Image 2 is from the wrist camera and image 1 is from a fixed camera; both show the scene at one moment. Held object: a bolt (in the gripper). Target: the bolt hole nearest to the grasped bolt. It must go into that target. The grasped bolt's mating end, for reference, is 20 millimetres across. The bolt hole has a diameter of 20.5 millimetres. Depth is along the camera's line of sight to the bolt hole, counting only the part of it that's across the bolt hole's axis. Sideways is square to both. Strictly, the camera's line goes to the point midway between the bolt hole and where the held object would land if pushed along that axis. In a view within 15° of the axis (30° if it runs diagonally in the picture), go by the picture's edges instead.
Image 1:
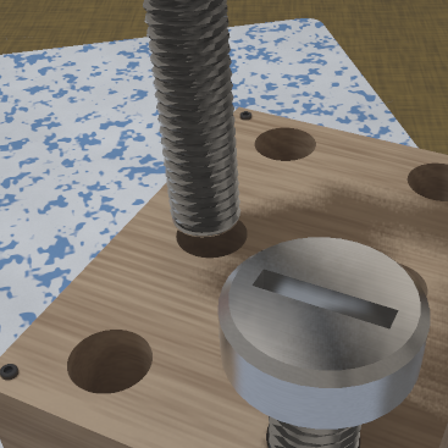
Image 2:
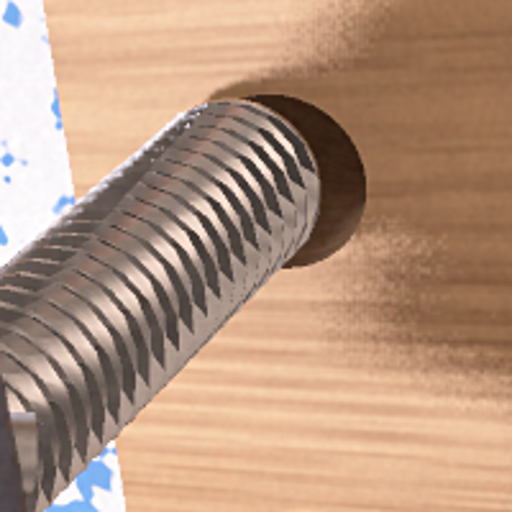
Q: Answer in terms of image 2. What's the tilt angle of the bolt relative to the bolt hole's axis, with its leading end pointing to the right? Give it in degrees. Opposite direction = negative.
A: 2
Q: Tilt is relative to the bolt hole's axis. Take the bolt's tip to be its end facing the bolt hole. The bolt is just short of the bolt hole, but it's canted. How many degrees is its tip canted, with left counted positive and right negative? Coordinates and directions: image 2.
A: -2°
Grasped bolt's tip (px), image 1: x=206, y=218
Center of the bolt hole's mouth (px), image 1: x=211, y=234
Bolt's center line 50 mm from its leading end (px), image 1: x=189, y=49
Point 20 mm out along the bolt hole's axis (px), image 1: x=208, y=176
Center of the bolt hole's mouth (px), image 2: x=275, y=183
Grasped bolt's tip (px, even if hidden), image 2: x=239, y=181
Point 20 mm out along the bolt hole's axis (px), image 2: x=206, y=258
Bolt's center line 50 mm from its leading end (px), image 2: x=23, y=383
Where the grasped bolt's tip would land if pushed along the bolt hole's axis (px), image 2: x=251, y=167
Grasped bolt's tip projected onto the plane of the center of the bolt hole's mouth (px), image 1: x=206, y=228
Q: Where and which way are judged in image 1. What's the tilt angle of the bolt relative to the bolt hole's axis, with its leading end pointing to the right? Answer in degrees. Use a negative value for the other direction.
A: 1
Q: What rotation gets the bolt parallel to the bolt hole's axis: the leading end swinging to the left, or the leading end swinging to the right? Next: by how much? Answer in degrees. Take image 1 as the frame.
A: Left, 1 degree
